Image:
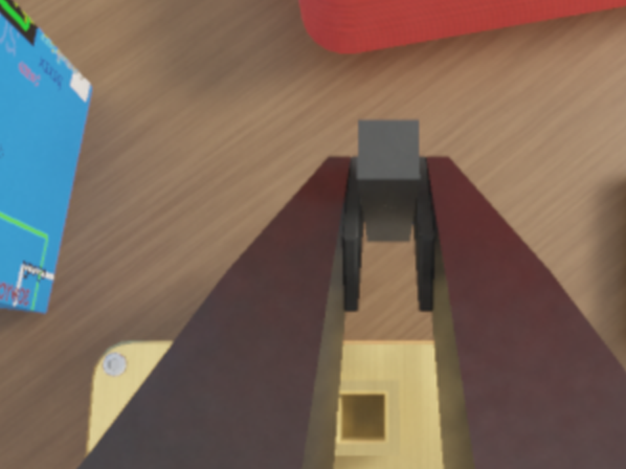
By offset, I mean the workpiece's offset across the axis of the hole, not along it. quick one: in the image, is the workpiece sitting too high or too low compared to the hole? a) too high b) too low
a
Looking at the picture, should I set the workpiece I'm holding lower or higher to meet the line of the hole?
lower
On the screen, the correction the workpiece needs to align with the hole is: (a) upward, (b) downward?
(b) downward
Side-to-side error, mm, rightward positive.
5.2 mm
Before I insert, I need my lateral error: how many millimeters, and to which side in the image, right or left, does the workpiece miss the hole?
5.2 mm, right
